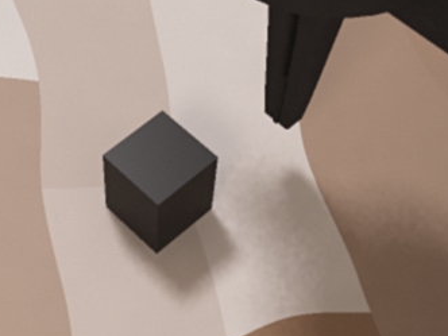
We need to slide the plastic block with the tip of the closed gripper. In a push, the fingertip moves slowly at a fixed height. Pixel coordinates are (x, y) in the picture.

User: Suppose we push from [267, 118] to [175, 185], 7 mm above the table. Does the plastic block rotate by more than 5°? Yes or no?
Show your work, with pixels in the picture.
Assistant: In the picture, it goes mostly left.
The center of mass is at [159, 183]. Projected to the push's height, it's at [159, 197].
The push's line passes through the center of mass.
Pushing left, through the center of mass, slides it with almost no turn.
Answer: No
